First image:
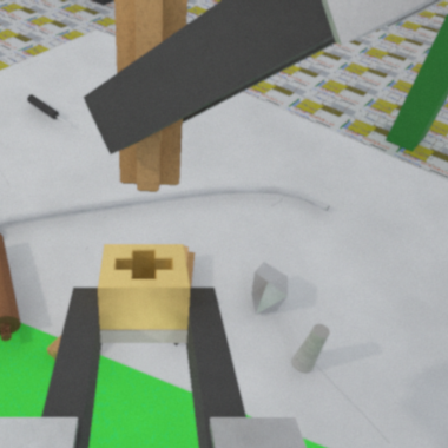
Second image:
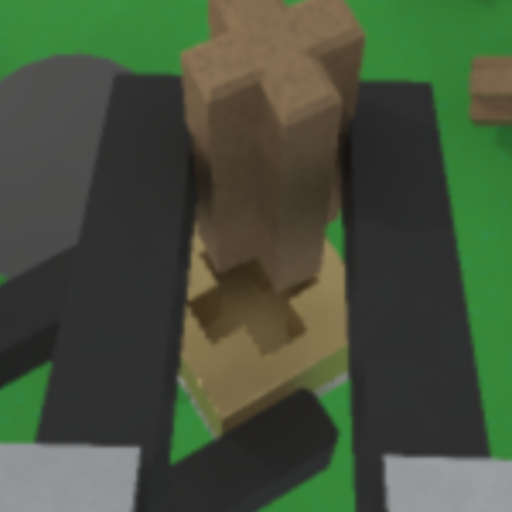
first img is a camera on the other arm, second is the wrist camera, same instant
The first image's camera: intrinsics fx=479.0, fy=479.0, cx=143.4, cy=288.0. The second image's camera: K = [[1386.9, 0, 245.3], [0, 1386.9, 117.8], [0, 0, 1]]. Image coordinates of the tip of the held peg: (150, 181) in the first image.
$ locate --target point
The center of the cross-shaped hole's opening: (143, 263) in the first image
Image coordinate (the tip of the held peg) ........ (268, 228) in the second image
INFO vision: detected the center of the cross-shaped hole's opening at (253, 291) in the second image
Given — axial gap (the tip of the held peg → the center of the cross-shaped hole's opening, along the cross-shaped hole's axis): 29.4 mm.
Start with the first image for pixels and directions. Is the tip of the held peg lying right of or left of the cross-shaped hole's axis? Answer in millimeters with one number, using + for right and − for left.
+2

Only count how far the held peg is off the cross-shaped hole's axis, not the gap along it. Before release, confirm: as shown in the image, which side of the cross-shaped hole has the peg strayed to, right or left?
Right

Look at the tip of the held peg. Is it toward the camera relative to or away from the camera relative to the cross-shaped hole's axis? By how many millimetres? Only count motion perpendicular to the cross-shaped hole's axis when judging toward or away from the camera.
away, 1 mm

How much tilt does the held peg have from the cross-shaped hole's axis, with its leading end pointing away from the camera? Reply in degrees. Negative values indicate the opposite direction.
0.0

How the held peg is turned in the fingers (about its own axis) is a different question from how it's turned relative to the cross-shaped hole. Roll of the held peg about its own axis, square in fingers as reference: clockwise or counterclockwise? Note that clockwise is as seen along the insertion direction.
counterclockwise

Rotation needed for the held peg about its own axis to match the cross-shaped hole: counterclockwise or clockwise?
counterclockwise

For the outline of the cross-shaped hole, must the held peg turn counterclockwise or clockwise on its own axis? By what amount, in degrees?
counterclockwise, 5.3°
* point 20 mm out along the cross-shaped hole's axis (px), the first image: (143, 210)
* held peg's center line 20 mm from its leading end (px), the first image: (150, 117)
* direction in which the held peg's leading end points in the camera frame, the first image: [0.00, 0.84, 0.55]
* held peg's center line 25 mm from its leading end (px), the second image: (270, 152)
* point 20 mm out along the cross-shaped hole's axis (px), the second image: (253, 245)
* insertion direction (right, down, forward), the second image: [0.00, 0.45, 0.89]
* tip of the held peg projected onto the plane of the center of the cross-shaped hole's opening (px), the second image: (266, 298)
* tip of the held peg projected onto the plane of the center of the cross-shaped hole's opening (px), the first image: (149, 261)
